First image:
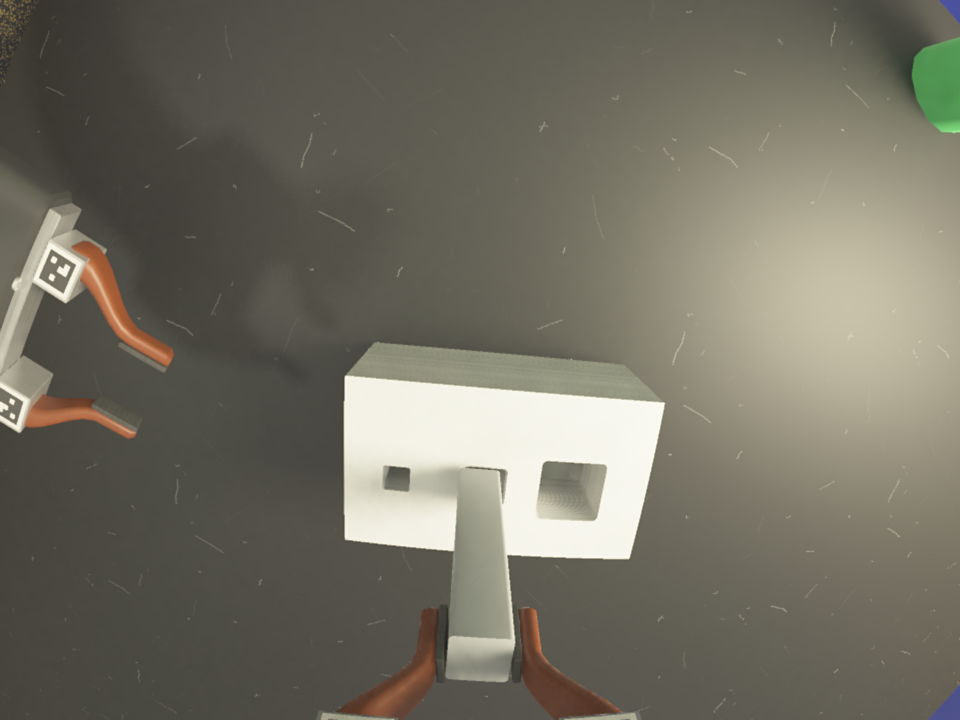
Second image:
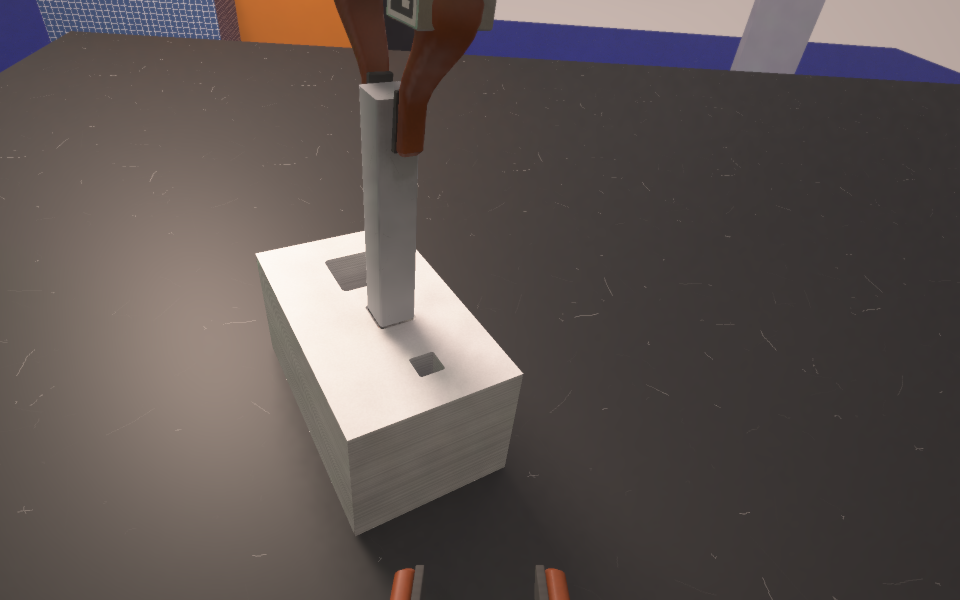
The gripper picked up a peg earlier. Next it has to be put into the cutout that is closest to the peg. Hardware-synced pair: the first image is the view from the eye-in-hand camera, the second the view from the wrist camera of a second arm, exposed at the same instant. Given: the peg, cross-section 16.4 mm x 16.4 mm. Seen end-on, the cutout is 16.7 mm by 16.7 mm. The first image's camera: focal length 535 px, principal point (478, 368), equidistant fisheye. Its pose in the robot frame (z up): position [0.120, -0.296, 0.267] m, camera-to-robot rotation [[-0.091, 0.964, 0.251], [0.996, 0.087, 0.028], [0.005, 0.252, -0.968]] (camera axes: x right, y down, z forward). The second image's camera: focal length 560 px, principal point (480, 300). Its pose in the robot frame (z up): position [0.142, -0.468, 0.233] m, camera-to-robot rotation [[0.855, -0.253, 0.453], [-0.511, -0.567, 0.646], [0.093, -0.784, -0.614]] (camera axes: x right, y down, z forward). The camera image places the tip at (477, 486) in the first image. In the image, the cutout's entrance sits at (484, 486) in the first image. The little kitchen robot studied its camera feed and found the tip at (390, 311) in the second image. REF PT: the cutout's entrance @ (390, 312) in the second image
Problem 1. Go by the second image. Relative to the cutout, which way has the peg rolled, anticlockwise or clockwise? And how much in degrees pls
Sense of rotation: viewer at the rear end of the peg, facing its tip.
0°
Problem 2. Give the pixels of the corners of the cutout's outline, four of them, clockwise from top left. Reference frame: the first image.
(466, 467), (506, 470), (501, 505), (462, 502)
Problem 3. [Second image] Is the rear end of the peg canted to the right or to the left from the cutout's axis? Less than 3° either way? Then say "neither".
neither
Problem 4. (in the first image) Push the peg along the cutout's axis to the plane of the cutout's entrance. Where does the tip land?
(477, 483)
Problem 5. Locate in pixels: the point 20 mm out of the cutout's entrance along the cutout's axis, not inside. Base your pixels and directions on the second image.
(390, 277)
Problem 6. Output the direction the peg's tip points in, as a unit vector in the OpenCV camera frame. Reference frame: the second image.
[-0.09, 0.78, 0.61]
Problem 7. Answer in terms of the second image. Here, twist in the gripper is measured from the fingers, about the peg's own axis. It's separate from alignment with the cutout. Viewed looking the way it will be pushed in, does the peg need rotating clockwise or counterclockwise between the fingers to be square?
counterclockwise
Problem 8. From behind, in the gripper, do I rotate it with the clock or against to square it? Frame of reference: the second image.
against
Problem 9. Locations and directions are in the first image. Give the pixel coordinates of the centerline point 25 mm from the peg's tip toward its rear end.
(478, 517)
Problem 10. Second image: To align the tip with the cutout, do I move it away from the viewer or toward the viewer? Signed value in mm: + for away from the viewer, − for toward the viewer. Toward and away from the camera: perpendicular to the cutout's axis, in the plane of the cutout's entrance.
3.0
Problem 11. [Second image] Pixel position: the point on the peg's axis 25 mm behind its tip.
(390, 266)
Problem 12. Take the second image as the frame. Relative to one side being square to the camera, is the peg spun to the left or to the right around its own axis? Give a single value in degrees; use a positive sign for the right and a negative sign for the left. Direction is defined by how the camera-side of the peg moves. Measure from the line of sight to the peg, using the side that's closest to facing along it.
24
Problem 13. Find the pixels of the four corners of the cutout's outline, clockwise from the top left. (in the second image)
(366, 306), (399, 297), (414, 318), (380, 328)
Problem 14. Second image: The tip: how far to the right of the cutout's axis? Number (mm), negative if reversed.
0.0
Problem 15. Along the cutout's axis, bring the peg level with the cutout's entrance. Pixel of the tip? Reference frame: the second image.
(390, 316)
